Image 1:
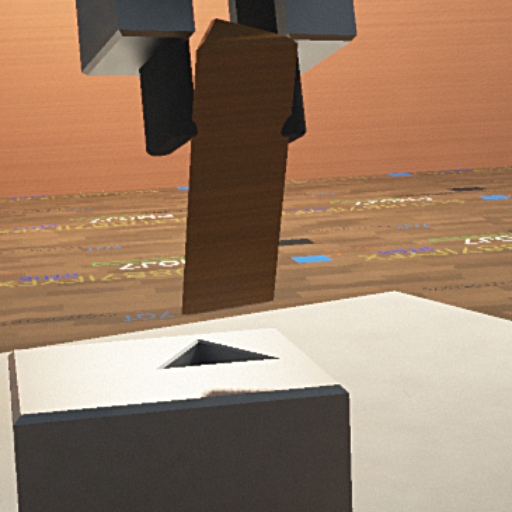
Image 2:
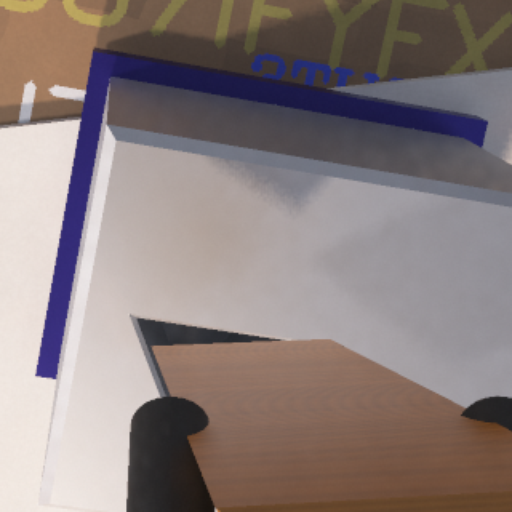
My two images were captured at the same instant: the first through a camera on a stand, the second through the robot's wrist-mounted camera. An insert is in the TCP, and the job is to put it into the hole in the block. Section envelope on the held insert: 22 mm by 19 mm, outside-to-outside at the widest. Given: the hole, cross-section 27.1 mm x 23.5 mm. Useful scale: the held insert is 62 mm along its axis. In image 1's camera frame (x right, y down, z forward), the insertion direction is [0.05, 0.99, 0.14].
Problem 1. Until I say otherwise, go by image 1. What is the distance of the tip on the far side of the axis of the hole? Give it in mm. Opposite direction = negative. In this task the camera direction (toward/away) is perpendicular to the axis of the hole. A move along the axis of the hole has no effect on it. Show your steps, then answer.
Image 1: tip at (216, 298), hole at (211, 355)
Image 2: tip at (241, 396), hole at (221, 386)
Let g be the gap along the axis, d the offset away from image 1's camera, and s the offset to the right in image 1
s ≈ 1.9 mm
In image 1 it looks 12.6 mm out along the axis: 0.97 g + 0.25 d = 12.6
In image 2 it looks 1.5 mm out along the axis: 0.49 g + 0.72 d - 0.49 s = 1.5
Solving: g = 14.7 mm, d = -6.6 mm
=> -6.6

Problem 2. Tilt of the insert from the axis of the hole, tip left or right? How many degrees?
6 degrees left

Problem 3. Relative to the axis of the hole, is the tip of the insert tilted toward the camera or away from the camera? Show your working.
If it were straight, the insert would be seen about 78° from end-on
It's seen about 60° from end-on
Its back end leans 78 - 60 = 18° toward the camera, so its tip points away from the camera
=> Away

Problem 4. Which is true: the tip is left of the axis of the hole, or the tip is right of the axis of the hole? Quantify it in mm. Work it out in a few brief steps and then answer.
Tip at (216, 298), hole at (211, 355)
Gap along the axis ≈ 14.8 mm
Pushed straight in, it lands at (219, 362)
Its miss has a component of 8.3 px right
Scale that way ≈ 4.35 px/mm
Offset = 8.3 / 4.35 = 1.9 mm
=> 1.9 mm right

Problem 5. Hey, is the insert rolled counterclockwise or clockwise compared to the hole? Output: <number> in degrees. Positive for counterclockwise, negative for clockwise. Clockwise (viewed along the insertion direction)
11
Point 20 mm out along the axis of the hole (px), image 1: (207, 270)
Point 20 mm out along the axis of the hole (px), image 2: (241, 476)
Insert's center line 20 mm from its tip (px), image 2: (274, 436)
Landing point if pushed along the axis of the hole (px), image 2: (226, 339)

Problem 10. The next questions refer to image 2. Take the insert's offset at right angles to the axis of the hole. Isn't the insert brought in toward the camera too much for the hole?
Yes
